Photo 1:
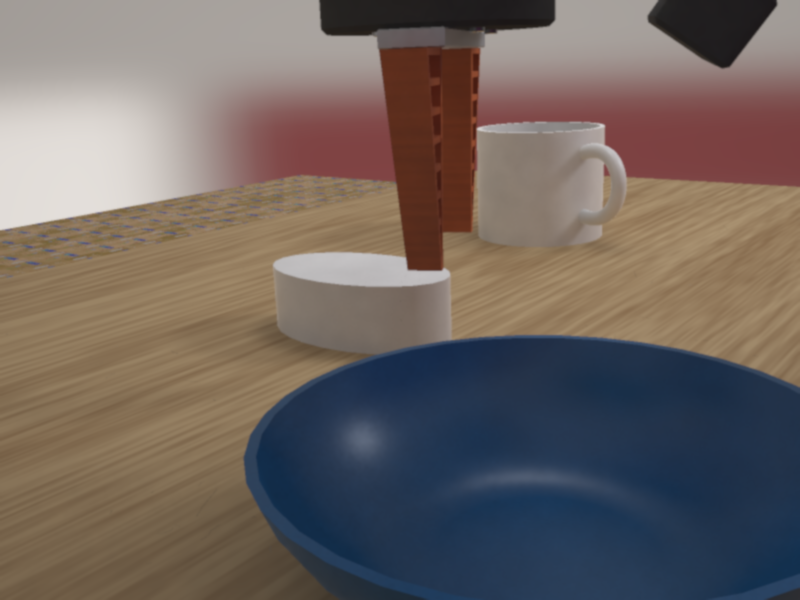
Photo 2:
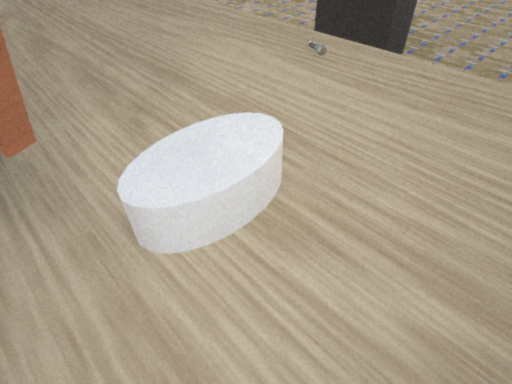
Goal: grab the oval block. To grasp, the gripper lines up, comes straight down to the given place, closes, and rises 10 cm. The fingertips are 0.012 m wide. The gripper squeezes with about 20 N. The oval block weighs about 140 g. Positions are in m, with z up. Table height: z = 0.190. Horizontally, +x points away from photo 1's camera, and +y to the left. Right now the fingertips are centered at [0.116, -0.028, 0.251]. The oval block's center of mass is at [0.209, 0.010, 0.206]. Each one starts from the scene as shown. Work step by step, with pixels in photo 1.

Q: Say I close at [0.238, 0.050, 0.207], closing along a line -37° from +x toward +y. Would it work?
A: Open fingertips: [244, 300] and [326, 274]
Their height above the table: 0.017 m
Way in: clear.
The fingers overlap it by 0.016 m from their tips.
They meet a corner or a slope.
That's too steep for friction to hold.
Answer: No

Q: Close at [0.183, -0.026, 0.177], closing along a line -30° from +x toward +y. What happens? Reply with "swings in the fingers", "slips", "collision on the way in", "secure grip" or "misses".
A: Open fingertips: [402, 392] and [463, 350]
Their height above the table: -0.013 m
Way in: a finger hits the table at [409, 371].
Answer: collision on the way in
